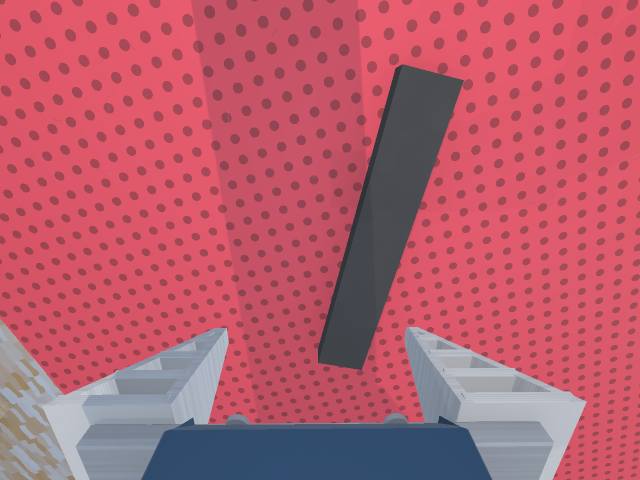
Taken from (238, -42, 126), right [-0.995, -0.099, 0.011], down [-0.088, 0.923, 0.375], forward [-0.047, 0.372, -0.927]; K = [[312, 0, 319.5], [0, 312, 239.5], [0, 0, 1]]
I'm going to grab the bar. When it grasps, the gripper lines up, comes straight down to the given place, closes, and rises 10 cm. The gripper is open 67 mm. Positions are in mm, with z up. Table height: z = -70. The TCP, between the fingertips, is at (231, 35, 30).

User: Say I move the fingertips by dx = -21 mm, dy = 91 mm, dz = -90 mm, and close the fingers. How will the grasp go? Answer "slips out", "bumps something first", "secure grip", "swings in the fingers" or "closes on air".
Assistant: secure grip
